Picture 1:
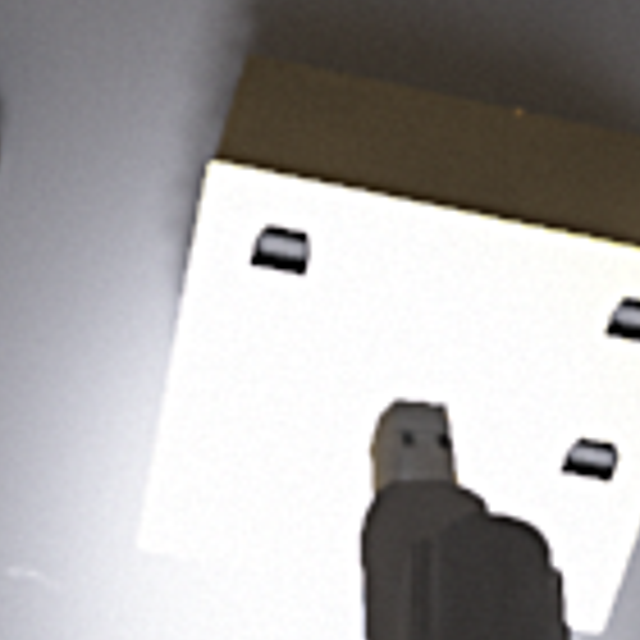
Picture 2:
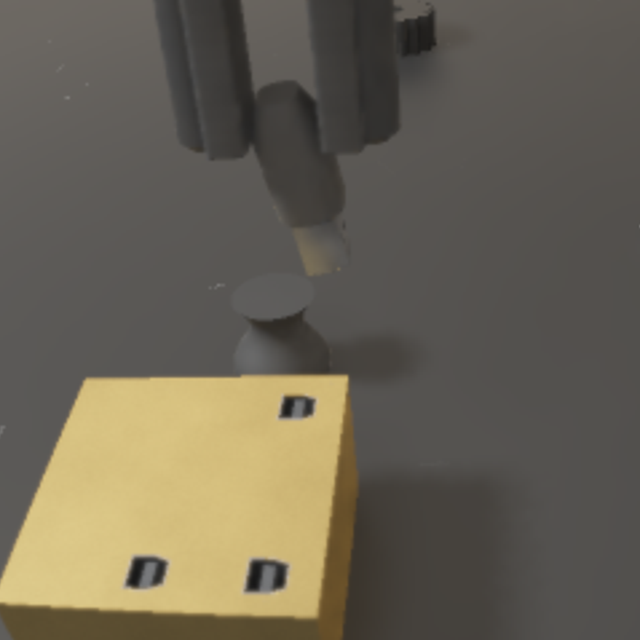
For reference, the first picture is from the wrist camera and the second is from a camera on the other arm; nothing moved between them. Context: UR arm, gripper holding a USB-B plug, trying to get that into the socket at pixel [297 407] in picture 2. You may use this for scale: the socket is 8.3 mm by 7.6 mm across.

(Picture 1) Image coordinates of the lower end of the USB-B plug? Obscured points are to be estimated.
(412, 422)

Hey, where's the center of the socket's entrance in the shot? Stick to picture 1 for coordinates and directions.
(282, 249)

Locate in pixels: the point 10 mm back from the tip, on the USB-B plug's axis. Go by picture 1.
(421, 502)

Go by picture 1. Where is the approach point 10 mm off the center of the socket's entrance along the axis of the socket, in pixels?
(273, 291)

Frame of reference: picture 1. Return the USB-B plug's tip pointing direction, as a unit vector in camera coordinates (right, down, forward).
[-0.10, -0.54, 0.83]

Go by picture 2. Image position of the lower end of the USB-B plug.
(330, 259)

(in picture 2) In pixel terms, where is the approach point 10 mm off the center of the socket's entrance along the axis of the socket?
(292, 371)

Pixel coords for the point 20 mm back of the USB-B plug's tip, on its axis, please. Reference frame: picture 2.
(300, 167)

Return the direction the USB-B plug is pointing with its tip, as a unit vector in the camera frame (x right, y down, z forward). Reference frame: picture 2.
[0.25, 0.62, 0.74]

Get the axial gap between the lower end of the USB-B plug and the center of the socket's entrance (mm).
48

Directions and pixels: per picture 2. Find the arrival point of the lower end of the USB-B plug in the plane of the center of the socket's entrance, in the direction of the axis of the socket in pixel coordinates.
(349, 457)

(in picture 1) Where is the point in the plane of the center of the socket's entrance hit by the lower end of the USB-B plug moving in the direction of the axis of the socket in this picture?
(422, 189)

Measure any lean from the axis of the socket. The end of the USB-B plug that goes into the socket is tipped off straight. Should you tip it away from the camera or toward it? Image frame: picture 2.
toward

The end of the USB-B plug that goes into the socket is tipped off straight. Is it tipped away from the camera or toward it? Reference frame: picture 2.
away

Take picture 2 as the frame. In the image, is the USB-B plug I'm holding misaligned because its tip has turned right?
Yes

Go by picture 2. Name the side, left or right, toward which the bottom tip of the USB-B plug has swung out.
right

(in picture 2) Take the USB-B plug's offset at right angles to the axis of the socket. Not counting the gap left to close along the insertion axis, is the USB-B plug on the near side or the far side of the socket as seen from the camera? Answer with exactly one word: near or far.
near

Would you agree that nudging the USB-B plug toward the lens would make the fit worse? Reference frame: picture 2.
Yes

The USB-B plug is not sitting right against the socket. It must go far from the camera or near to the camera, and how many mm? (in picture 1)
Far from the camera, by 11 mm.

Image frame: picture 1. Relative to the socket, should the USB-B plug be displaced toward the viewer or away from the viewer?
Away from the viewer
